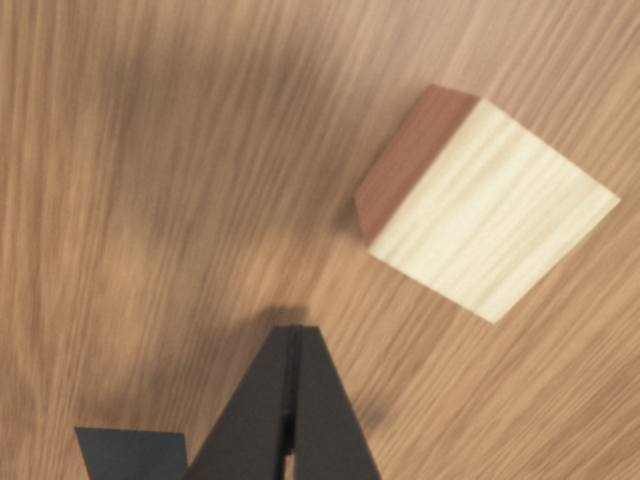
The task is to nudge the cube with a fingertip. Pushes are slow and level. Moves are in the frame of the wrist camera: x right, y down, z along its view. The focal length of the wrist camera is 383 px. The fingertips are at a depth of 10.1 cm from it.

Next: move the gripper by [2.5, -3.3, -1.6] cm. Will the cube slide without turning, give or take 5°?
No.

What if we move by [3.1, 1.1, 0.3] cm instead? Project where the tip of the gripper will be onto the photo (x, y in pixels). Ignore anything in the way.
[410, 383]
